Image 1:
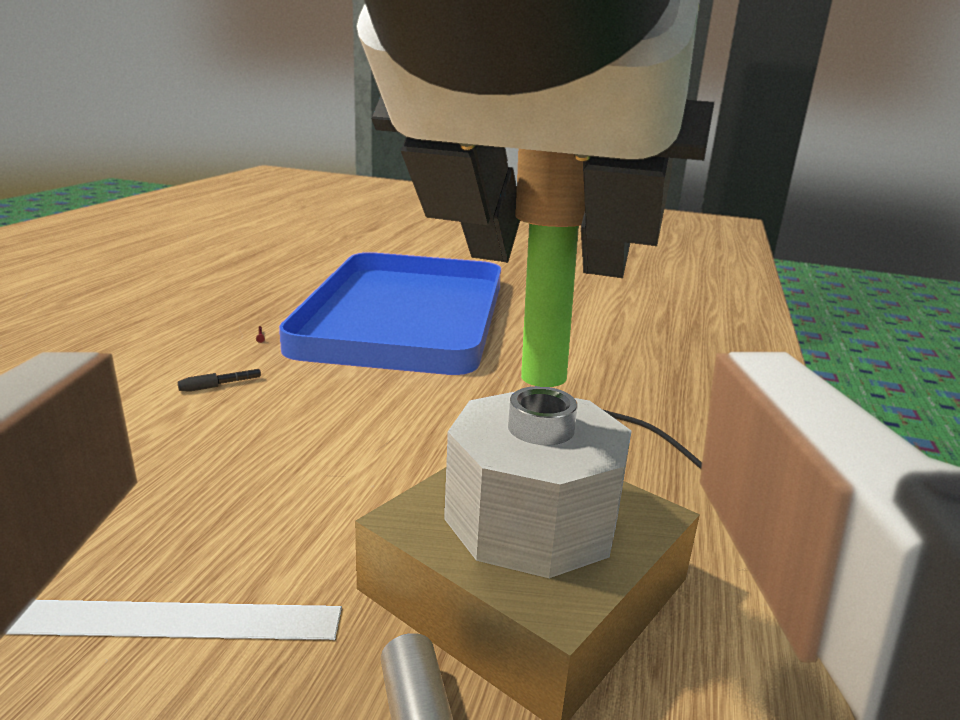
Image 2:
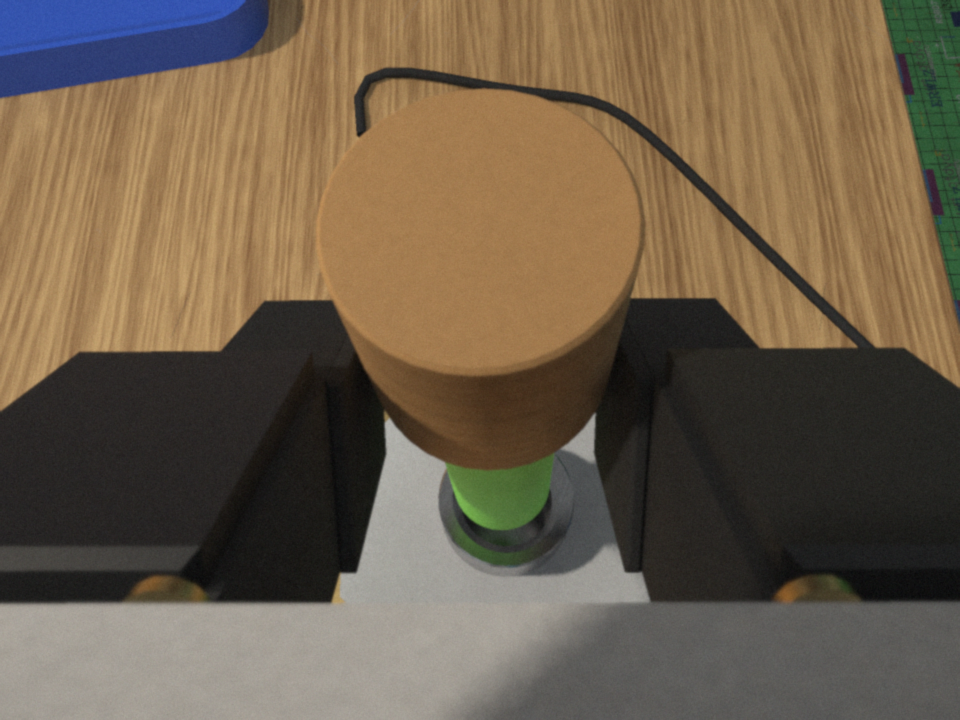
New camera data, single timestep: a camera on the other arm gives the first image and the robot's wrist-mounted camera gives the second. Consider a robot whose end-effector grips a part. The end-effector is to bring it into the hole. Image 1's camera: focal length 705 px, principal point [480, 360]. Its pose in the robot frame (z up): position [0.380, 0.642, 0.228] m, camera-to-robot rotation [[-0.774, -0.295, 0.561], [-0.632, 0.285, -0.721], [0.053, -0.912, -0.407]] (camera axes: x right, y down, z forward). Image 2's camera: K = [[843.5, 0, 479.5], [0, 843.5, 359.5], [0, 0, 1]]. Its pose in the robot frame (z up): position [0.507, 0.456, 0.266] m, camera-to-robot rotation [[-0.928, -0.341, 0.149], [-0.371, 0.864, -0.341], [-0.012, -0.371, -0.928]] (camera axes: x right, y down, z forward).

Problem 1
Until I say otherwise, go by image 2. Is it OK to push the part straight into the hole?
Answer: No. Shift the part 1.1 mm right and 0.9 mm toward the bottom of the picture. Then slide it straight in.

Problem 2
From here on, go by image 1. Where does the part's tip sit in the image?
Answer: [543, 377]

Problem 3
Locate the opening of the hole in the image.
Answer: [543, 400]

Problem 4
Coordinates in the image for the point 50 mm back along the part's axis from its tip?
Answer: [551, 258]

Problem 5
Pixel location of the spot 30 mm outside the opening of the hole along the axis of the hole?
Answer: [550, 333]

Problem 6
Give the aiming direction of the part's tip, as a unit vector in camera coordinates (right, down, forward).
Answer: [-0.02, 0.92, 0.40]

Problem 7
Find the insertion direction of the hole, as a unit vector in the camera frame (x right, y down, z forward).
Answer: [-0.05, 0.91, 0.41]

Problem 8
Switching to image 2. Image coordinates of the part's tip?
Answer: [501, 482]

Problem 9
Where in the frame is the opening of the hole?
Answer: [506, 498]

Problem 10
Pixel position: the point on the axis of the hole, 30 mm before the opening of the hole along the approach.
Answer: [509, 460]

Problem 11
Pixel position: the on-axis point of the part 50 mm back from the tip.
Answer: [494, 397]

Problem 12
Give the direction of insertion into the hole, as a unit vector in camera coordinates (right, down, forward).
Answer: [0.01, 0.37, 0.93]

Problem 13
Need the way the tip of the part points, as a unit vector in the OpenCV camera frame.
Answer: [0.04, 0.37, 0.93]

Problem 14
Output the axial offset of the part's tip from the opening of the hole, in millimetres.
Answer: 10.2 mm

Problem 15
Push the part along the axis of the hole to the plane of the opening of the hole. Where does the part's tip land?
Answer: [501, 493]

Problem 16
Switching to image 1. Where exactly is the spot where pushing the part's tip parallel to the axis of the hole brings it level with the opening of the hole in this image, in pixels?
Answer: [541, 399]
